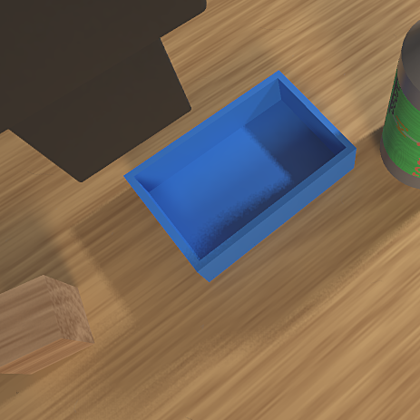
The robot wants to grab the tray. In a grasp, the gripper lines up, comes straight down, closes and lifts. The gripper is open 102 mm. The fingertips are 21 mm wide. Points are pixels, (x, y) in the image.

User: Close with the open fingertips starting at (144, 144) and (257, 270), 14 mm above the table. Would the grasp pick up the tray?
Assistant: Yes.
